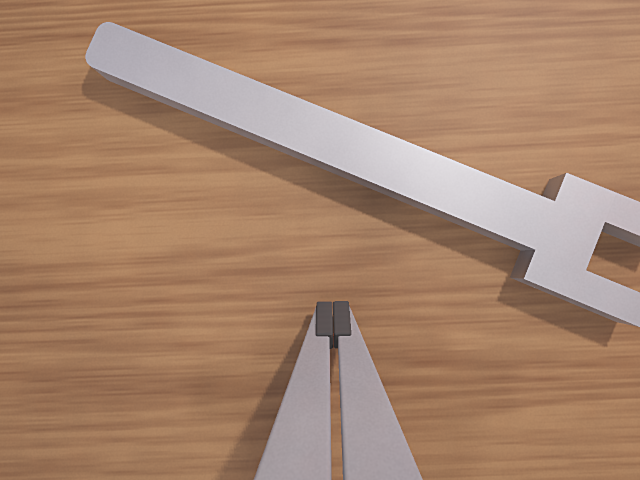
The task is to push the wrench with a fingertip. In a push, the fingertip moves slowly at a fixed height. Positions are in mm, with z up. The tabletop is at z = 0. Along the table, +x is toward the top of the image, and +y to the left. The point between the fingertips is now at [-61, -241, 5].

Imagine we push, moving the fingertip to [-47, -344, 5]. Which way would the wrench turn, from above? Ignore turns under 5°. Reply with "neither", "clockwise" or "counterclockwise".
counterclockwise

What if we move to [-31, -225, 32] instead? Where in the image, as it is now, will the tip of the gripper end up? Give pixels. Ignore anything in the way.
[279, 218]

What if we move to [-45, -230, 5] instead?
[304, 264]

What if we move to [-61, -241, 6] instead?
[332, 308]
